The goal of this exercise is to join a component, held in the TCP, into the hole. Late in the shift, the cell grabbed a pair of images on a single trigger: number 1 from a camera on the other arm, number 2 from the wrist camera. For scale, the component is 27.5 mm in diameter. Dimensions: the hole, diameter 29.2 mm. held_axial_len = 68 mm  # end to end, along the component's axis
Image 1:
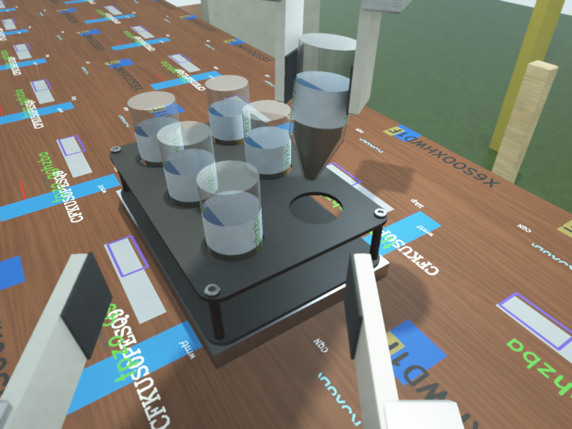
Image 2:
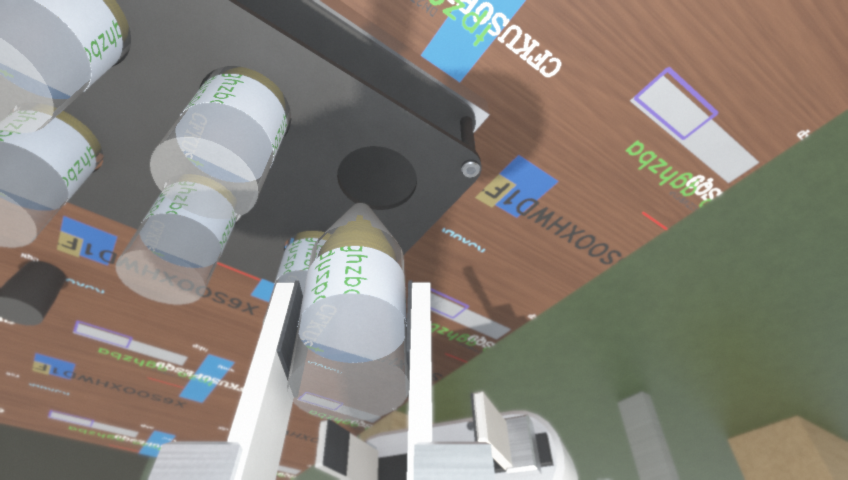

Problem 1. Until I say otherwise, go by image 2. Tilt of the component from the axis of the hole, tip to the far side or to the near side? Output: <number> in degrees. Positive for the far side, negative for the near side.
5.7
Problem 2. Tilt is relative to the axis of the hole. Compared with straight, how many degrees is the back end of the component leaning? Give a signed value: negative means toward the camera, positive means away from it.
-5.7°
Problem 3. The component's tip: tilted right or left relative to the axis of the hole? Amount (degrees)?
3.5 degrees left
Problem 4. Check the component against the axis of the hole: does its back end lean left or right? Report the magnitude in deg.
3.5 degrees right
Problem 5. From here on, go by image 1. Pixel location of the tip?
[309, 178]
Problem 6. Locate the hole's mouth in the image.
[316, 207]
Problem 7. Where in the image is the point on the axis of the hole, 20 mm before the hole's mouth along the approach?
[317, 176]
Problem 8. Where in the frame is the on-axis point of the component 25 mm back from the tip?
[316, 134]
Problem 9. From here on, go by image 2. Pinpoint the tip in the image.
[360, 211]
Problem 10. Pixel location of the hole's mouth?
[377, 179]
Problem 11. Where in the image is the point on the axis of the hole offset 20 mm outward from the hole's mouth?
[372, 216]
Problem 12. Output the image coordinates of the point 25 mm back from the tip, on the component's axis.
[357, 261]
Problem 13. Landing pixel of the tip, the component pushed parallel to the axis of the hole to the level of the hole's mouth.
[366, 179]
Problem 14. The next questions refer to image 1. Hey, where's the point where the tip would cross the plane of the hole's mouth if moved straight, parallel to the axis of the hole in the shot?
[309, 205]
